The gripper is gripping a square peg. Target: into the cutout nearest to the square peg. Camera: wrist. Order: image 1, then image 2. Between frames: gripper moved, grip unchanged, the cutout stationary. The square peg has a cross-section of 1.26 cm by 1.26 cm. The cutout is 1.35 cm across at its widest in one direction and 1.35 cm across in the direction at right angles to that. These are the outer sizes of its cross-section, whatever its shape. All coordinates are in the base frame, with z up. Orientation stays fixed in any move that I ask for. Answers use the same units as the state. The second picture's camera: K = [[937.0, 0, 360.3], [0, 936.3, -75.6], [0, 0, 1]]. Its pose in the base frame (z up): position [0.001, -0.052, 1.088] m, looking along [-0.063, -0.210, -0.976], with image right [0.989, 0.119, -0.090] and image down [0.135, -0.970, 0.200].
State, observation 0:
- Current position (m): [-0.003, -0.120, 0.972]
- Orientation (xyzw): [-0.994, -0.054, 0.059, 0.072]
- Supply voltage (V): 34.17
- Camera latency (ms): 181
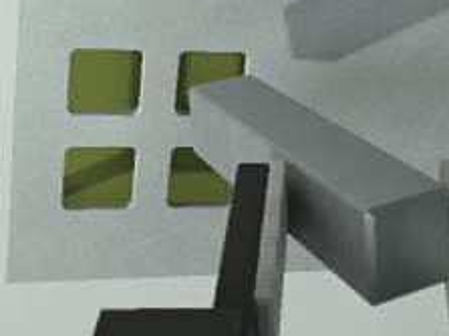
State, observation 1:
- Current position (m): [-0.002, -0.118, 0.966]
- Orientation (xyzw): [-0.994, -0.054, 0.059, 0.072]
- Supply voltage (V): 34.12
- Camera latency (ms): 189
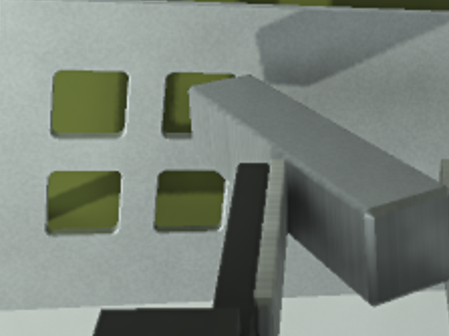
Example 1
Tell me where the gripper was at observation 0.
[-0.003, -0.120, 0.972]

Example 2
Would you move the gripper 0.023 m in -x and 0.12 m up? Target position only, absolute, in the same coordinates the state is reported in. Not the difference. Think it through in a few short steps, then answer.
Now at [-0.002, -0.118, 0.966]
Move by [-0.023, 0.000, 0.120]
x: -0.002 - 0.023 = -0.025
y: -0.118 + 0.000 = -0.118
z: 0.966 + 0.120 = 1.086
Answer: [-0.025, -0.118, 1.086]

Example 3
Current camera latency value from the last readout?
189 ms
